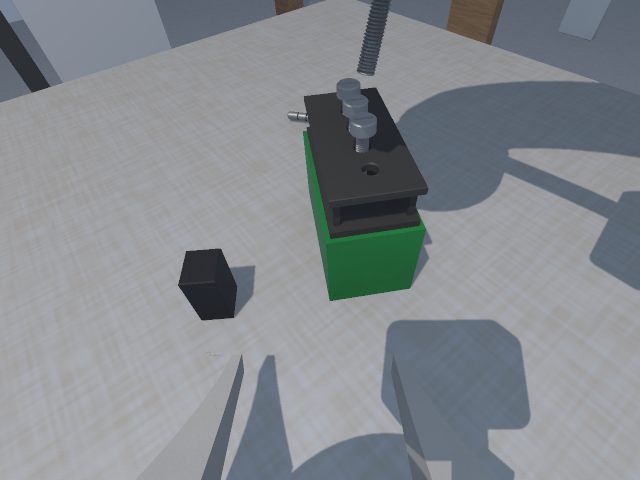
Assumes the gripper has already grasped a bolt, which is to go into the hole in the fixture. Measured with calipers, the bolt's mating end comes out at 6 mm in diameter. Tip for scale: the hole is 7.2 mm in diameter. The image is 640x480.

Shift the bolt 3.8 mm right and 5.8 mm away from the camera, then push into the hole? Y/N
No. Tilt the bolt's top 11 deg left and 12 deg toward the camera, pivoting on its lower end. Then make that move, and guide it straight in.
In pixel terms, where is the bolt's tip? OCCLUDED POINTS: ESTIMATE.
(365, 73)
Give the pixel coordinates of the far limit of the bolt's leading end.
(365, 70)
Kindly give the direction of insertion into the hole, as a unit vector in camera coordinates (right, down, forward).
[0.05, 0.64, 0.77]
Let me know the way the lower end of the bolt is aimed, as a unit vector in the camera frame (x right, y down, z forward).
[-0.16, 0.76, 0.63]
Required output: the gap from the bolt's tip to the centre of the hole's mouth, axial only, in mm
42.2 mm
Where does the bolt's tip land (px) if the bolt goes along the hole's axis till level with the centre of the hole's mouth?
(360, 177)
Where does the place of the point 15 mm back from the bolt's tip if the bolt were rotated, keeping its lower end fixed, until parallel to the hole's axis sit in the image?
(367, 19)
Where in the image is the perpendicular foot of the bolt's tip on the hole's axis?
(377, 64)
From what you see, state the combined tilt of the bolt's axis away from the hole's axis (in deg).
16 deg
